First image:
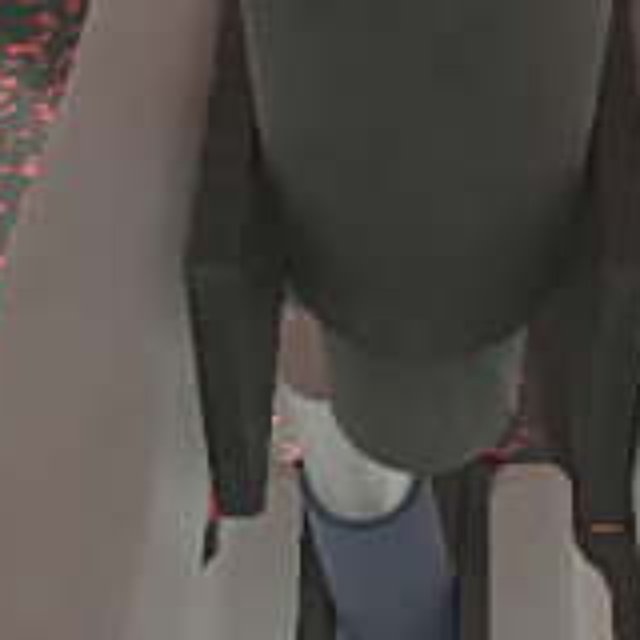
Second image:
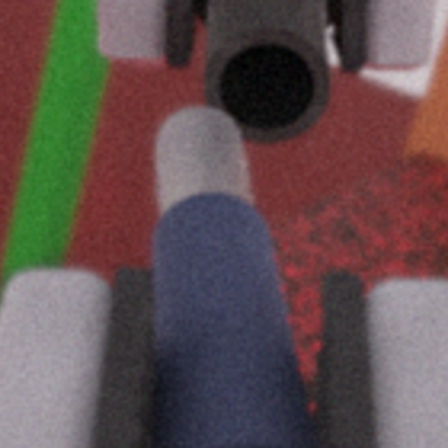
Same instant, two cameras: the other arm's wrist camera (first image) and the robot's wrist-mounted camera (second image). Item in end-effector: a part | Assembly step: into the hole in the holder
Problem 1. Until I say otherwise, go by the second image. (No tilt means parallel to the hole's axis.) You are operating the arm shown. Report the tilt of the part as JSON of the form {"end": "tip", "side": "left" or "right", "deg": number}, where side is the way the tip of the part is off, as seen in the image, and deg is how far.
{"end": "tip", "side": "left", "deg": 5}

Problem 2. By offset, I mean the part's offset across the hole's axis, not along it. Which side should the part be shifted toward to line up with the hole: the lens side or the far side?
the lens side

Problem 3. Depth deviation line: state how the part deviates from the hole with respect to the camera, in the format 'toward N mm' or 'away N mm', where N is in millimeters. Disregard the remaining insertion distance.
away 3.3 mm

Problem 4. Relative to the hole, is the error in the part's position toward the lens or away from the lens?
Away from the lens

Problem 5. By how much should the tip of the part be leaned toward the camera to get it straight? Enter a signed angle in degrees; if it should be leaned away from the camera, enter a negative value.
5°

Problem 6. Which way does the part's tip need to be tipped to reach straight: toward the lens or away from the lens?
Toward the lens, by 5°.

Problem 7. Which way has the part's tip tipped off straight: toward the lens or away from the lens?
Away from the lens, by 5°.

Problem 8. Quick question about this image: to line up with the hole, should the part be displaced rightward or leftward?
It should be displaced rightward.
